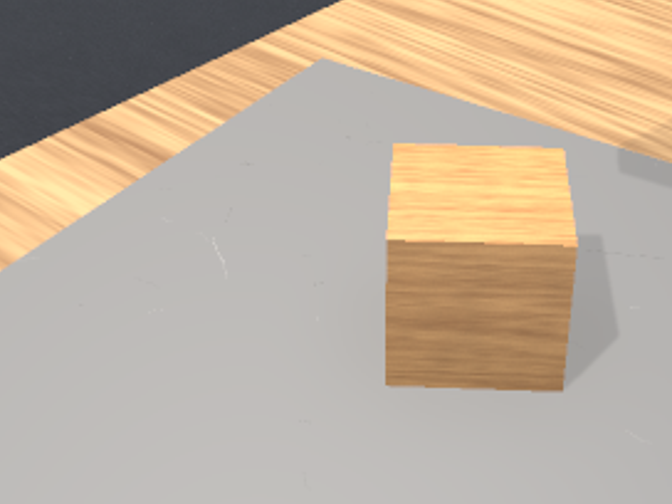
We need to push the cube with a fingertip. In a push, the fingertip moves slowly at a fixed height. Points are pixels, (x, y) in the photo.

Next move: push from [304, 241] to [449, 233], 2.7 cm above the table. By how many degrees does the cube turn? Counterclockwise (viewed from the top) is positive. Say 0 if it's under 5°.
-41
